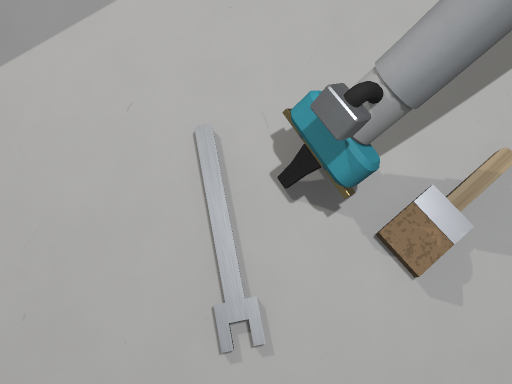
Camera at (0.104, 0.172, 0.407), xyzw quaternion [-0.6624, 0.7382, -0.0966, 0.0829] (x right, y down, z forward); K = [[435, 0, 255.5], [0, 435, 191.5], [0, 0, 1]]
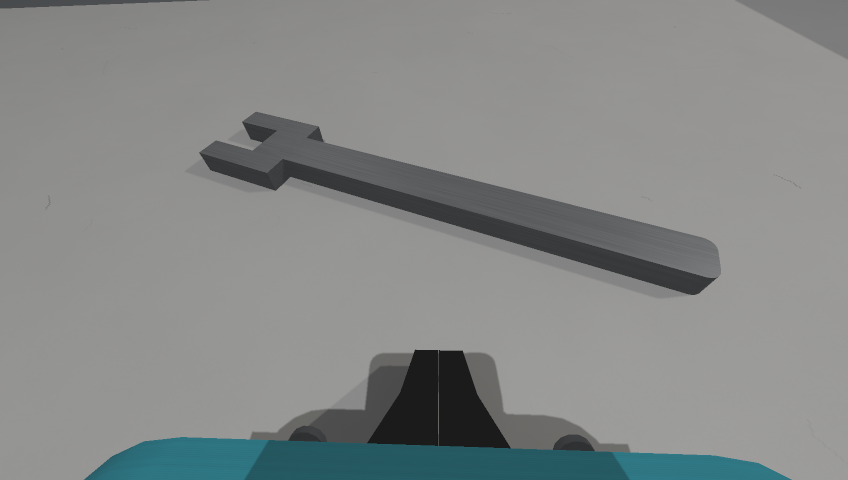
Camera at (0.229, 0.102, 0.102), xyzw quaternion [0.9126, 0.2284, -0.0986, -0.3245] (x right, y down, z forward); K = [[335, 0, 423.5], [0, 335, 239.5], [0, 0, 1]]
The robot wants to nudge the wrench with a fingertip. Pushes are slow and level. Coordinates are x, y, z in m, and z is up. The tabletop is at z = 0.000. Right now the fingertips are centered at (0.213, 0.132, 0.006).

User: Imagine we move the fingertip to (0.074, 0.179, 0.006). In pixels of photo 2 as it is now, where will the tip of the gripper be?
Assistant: (231, 146)

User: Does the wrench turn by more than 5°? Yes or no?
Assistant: Yes

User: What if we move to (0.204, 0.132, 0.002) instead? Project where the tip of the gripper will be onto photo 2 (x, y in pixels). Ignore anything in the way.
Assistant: (410, 351)
